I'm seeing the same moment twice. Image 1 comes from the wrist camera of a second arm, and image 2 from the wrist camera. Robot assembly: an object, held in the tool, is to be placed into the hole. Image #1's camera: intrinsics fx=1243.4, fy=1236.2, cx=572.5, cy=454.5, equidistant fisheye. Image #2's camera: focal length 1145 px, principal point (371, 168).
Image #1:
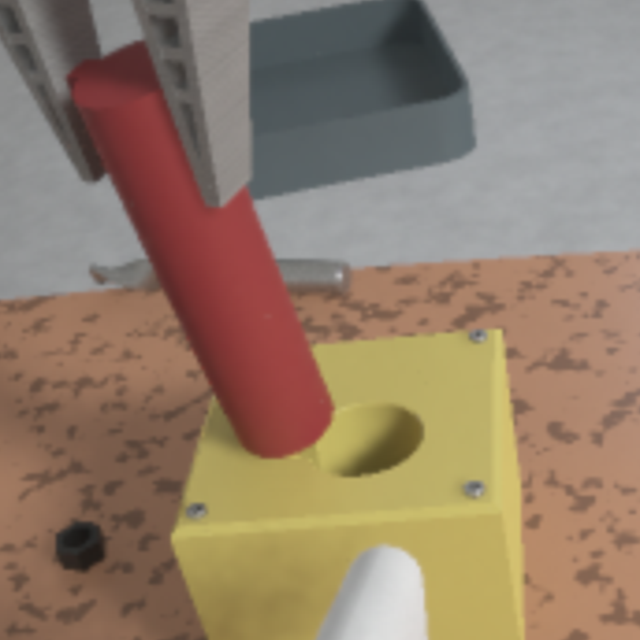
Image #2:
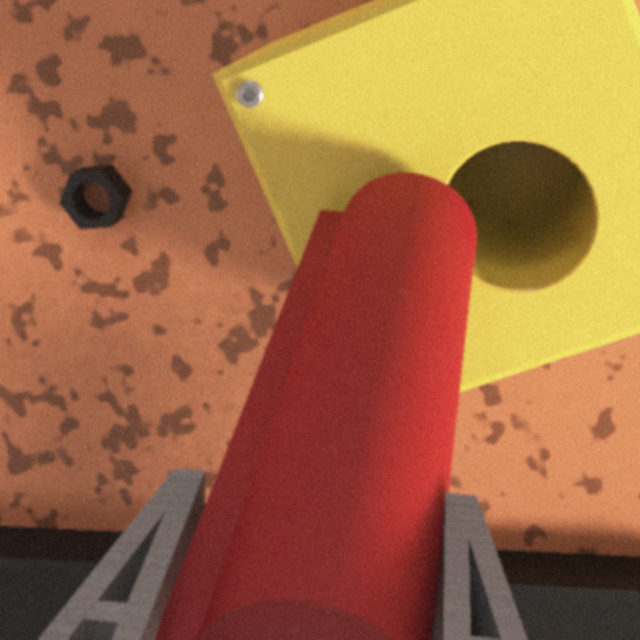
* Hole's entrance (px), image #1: (363, 437)
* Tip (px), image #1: (285, 419)
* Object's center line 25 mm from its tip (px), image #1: (249, 340)
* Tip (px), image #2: (408, 233)
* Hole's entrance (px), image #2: (517, 216)
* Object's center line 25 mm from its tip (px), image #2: (390, 312)
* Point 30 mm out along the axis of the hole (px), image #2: (515, 271)
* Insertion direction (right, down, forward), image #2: [0.13, -0.22, 0.97]
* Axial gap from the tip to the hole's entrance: 4 mm
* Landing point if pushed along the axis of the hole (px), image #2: (410, 227)
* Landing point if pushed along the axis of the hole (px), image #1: (288, 432)
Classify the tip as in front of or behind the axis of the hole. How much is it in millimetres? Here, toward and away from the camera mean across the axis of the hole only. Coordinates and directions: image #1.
9 mm behind
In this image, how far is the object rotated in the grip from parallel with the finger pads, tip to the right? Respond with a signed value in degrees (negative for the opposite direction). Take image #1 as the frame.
3
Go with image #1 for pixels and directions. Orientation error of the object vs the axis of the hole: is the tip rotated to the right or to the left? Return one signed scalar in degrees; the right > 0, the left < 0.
7
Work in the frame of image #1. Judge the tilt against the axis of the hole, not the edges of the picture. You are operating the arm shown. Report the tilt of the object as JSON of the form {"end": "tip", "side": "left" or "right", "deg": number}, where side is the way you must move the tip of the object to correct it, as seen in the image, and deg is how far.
{"end": "tip", "side": "left", "deg": 7}
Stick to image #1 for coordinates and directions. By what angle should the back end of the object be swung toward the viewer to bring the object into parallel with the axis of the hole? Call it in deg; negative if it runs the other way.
-9
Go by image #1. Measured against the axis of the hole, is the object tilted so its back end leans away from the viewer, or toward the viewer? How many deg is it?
9° toward
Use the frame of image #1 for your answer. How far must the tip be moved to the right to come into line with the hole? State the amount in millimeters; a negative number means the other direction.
16
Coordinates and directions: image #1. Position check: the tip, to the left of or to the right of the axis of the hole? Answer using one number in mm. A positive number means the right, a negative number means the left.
-16
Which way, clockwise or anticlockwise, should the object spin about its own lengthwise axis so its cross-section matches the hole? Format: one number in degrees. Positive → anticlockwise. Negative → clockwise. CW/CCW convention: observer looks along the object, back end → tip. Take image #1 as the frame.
27
